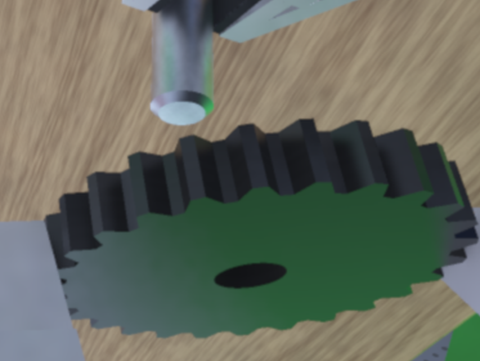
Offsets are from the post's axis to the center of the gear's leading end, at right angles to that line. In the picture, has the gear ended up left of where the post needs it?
No

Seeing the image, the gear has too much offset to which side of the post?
The right

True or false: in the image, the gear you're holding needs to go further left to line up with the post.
True

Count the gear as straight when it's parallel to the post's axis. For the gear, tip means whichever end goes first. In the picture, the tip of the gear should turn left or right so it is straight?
right

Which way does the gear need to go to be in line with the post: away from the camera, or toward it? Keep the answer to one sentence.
It needs to go toward the camera.
